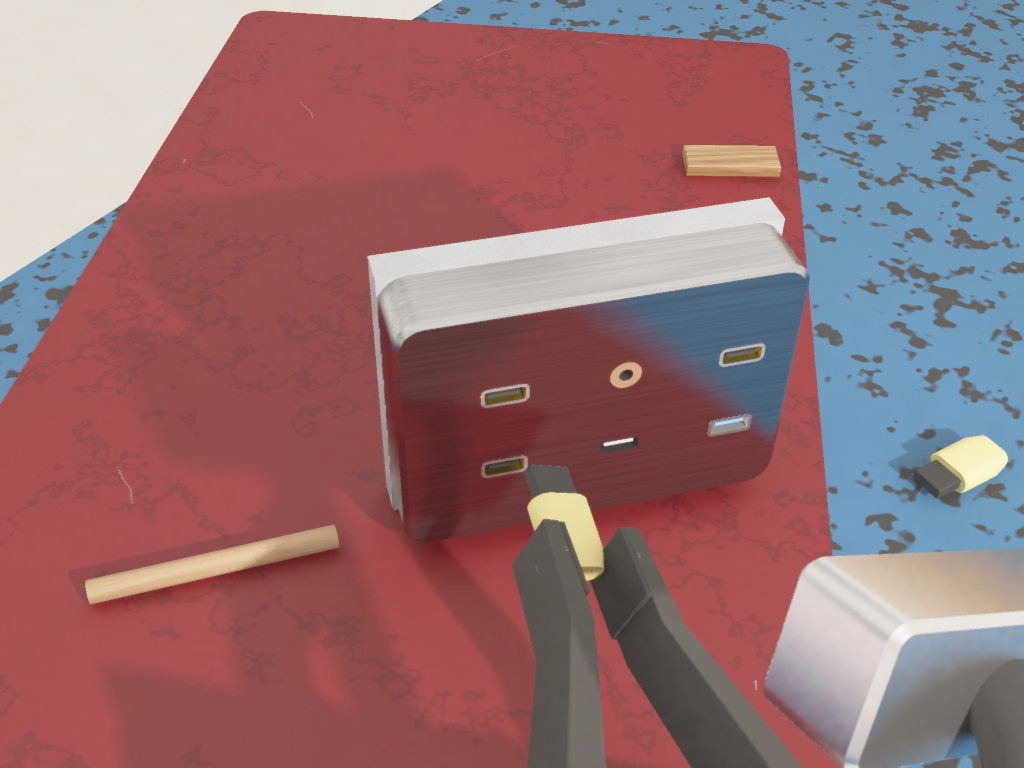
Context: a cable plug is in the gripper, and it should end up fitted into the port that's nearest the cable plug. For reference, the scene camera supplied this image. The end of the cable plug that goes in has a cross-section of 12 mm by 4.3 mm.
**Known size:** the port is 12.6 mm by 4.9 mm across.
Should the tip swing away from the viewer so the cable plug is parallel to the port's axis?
Yes

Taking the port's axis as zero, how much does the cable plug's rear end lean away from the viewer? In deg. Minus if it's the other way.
+12.9

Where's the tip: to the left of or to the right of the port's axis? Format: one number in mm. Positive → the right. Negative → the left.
+3.0

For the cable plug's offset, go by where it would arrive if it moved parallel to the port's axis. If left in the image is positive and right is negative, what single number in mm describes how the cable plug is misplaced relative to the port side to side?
-3.0 mm

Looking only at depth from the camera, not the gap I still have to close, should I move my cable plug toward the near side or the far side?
Toward the far side.

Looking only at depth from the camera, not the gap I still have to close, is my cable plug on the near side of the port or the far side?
It's on the near side.

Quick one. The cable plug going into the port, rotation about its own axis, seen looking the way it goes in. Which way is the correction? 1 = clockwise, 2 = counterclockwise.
2

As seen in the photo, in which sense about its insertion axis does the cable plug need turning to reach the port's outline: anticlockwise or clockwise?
anticlockwise

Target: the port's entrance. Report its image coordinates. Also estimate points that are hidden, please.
[505, 395]

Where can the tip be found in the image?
[545, 469]

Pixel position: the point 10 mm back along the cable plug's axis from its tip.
[556, 501]

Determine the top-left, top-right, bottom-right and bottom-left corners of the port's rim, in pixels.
[484, 393], [526, 386], [525, 398], [484, 405]

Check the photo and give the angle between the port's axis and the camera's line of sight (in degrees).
44.6

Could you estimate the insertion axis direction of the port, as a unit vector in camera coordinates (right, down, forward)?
[-0.26, -0.65, 0.71]

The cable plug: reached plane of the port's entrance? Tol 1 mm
No

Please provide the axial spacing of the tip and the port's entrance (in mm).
36.5

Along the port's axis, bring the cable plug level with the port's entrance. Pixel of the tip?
[510, 381]

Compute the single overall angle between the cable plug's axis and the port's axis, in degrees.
13.3
